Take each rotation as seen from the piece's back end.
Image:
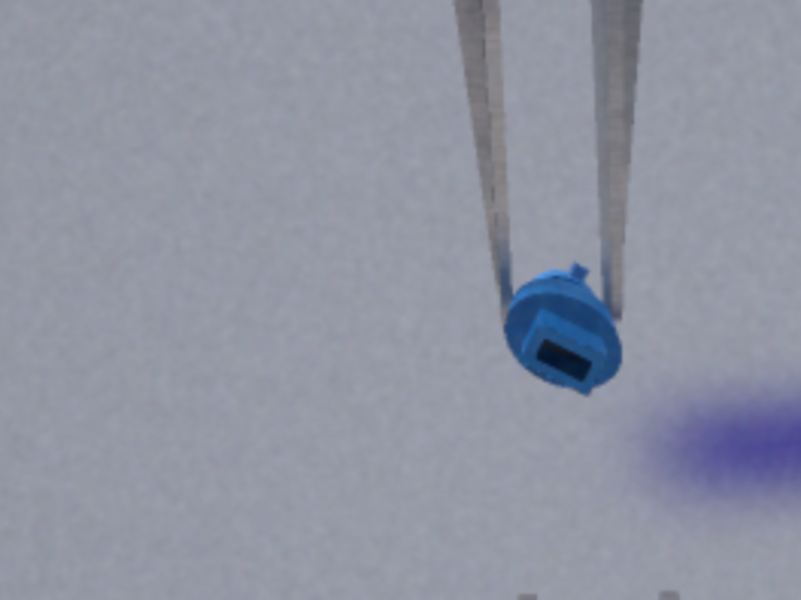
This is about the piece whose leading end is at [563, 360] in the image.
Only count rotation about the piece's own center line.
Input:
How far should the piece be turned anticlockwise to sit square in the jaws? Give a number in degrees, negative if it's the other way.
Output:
-29
